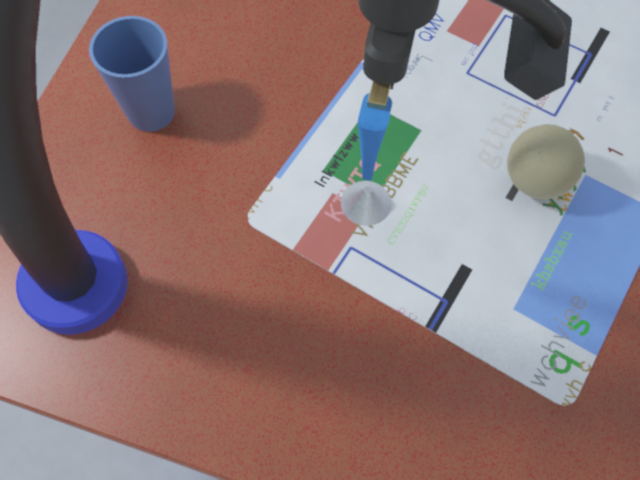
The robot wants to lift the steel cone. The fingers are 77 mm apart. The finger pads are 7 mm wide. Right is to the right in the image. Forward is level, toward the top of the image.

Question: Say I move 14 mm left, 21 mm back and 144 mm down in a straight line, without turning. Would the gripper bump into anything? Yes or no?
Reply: Yes
